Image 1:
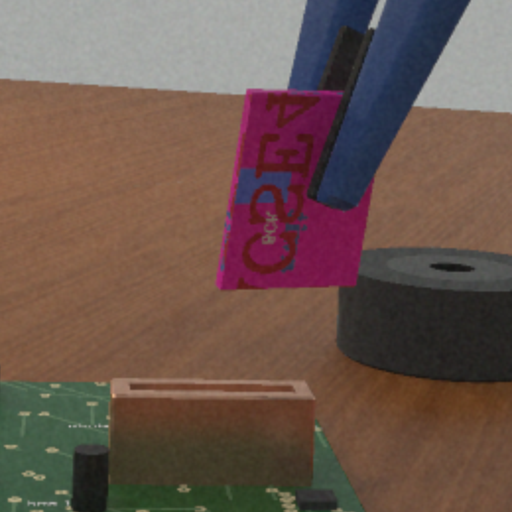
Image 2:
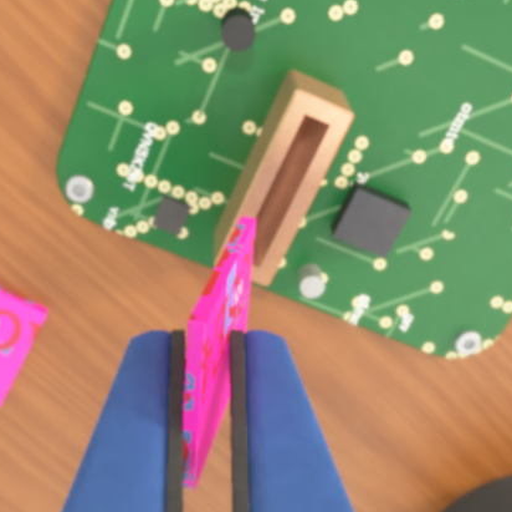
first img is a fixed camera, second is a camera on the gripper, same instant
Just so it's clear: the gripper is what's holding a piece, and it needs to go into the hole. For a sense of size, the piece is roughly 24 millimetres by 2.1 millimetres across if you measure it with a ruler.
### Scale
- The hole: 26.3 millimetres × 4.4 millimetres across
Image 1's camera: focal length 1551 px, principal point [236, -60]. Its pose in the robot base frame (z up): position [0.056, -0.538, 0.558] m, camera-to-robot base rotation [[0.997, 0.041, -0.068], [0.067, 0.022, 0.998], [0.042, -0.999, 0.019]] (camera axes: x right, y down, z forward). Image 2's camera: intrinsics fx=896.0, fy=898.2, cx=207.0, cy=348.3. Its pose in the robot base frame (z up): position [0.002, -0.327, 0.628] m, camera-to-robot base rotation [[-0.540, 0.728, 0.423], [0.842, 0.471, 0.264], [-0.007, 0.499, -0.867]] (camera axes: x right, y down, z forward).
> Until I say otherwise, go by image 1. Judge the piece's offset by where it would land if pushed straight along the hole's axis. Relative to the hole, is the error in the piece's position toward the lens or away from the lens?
Toward the lens
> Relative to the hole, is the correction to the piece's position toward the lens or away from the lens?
Away from the lens
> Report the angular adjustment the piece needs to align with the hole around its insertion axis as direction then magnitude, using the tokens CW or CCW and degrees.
CW 19.4
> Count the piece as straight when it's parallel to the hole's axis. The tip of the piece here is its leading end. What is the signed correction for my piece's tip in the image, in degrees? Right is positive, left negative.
6.5°
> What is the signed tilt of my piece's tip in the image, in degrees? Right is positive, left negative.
-6.5°
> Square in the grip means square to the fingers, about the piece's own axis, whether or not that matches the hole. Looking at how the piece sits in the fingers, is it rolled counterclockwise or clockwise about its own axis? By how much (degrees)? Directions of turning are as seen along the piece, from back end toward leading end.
clockwise, 3.5°
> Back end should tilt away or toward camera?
away
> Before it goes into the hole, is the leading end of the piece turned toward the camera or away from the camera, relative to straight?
away
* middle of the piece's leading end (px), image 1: [286, 286]
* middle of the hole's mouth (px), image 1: [212, 387]
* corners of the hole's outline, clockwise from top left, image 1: [129, 382], [292, 384], [296, 392], [130, 390]
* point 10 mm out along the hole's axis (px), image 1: [214, 324]
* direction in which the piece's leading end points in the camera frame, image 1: [-0.15, 0.97, 0.17]
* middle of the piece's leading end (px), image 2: [242, 291]
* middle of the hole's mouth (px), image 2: [281, 194]
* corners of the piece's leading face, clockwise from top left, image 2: [241, 215], [256, 217], [242, 361], [229, 359]
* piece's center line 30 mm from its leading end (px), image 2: [195, 401]
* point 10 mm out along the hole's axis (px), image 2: [285, 217]
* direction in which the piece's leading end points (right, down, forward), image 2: [0.22, -0.49, 0.84]
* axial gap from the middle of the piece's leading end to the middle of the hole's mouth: 16.8 mm
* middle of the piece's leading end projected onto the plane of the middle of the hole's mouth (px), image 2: [239, 246]
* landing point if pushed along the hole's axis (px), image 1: [282, 392]
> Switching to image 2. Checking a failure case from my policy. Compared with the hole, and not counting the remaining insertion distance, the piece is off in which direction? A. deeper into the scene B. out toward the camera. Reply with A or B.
A
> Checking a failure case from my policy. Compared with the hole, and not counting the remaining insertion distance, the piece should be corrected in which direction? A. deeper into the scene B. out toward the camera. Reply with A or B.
B
